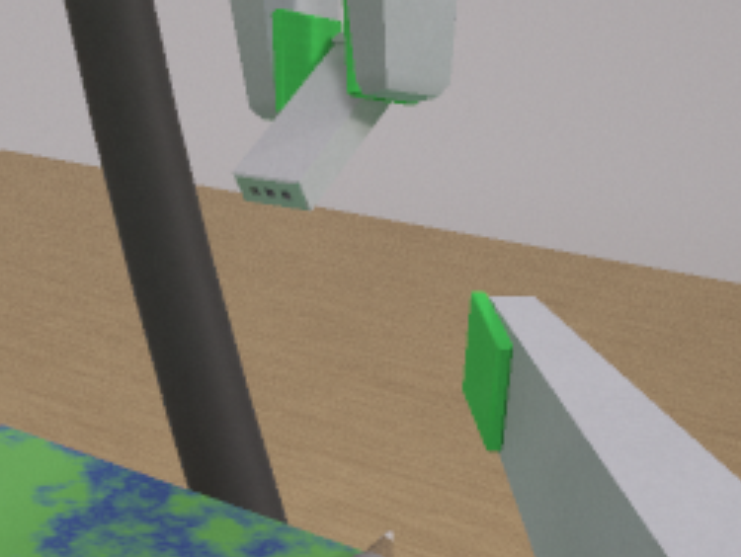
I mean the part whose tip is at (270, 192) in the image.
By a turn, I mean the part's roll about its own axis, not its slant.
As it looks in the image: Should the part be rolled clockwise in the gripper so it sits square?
no
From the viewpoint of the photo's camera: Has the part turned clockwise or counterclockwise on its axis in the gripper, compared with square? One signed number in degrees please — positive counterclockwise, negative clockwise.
-17
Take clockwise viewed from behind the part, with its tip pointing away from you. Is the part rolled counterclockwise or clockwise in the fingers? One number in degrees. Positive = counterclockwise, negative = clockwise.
17
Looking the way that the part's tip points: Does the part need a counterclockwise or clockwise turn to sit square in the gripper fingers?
clockwise
